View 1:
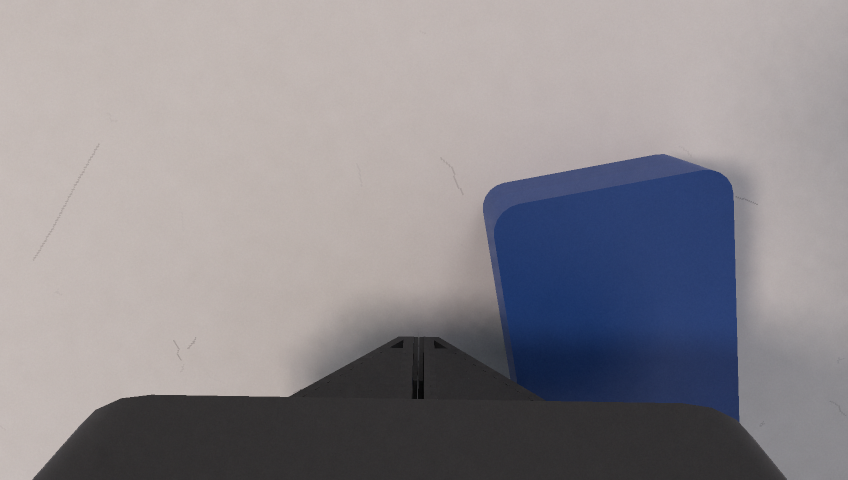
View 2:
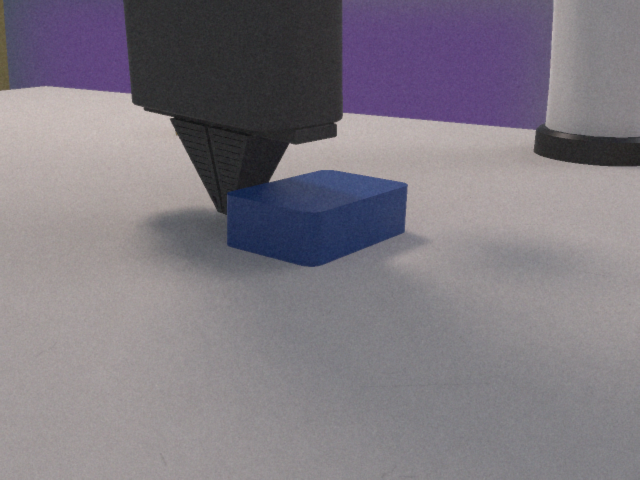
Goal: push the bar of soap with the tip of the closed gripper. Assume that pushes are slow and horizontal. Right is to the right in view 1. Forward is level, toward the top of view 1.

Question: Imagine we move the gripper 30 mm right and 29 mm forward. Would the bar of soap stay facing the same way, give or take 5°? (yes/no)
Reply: no

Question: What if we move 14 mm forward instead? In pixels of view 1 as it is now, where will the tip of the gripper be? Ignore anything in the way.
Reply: (418, 312)
